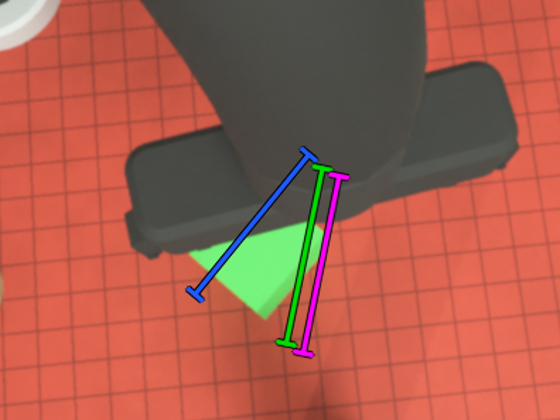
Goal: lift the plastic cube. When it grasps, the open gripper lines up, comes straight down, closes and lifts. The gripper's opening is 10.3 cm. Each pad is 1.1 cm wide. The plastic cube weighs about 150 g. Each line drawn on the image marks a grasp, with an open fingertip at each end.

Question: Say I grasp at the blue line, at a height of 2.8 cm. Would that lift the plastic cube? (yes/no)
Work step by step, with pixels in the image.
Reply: Open fingertips: (194, 294) and (308, 154)
Way in: clear.
The fingers overlap it by 2.7 cm from their tips.
Width at the pads: 5.5 cm
Once gripped, the pads press on it head-on.
Weight: about 150 g
Center of mass: (256, 247), 1.0 cm horizontally from the middle of where it's gripped
The pads can hold that.
Answer: yes
